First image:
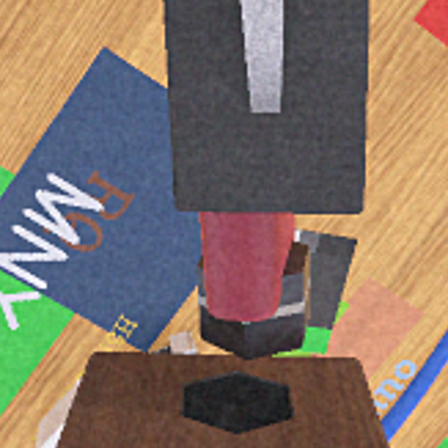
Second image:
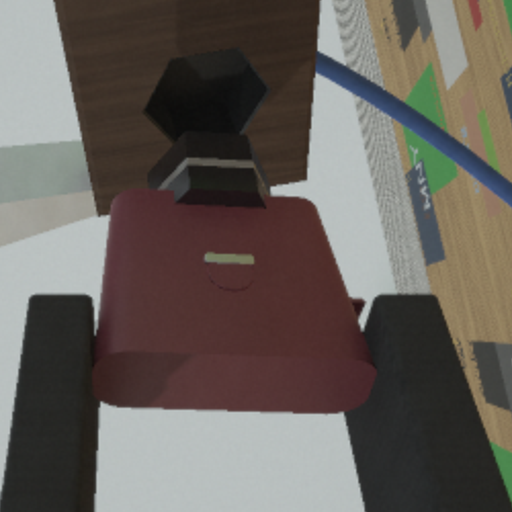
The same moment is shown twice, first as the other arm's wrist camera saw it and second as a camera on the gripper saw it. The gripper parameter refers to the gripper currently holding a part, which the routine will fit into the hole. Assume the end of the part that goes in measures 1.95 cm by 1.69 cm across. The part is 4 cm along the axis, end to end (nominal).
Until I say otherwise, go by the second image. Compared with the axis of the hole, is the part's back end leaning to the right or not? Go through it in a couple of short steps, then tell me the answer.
Leading end at (207, 172)
30 mm back along its center line: (225, 318)
If it were straight, that would be at (253, 321)
The difference has a component of 24.9 px to the left
At about 7.52 px/mm, that's 24.9 / 7.52 = 3.3 mm
Its back end leans asin(3.3 / 30) = 6° that way, so its leading end points to the right
Final answer: No
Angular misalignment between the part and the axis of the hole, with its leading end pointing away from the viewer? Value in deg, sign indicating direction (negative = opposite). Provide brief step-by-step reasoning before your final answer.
If it were straight, the part would be seen about 44° from end-on
It's seen about 40° from end-on
Its back end leans 44 - 40 = 4° toward the viewer, so its leading end points away from the viewer
Final answer: 4
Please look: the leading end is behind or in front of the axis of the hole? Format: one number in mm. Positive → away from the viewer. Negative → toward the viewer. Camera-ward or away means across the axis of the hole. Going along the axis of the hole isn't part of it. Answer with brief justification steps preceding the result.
The second image: leading end at (207, 172), hole at (207, 101)
The first image: leading end at (255, 330), hole at (236, 400)
Let g be the gap along the axis, d the offset away from the second image's camera, and s the offset to the right in the second image
s ≈ -3.5 mm
In the second image it looks 10.8 mm out along the axis: 0.63 g + 0.78 d + 0.02 s = 10.8
In the first image it looks 11.4 mm out along the axis: 0.88 g + 0.1 d + 0.46 s = 11.4
Solving: g = 14.5 mm, d = 2.2 mm
Final answer: 2.2
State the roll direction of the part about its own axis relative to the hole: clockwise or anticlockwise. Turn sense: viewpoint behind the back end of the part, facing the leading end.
Clockwise
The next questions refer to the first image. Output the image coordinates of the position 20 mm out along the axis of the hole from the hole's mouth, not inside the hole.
(238, 292)
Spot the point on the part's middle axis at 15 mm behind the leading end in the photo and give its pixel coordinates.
(254, 248)
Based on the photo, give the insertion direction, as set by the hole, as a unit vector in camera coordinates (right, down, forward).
[-0.01, 0.98, 0.21]
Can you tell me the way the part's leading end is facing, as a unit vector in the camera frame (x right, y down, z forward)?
[0.04, 0.95, 0.32]
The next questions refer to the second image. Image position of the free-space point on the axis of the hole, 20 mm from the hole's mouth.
(233, 179)
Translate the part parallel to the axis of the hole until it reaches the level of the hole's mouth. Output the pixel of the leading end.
(191, 117)
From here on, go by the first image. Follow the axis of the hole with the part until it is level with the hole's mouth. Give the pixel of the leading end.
(253, 409)
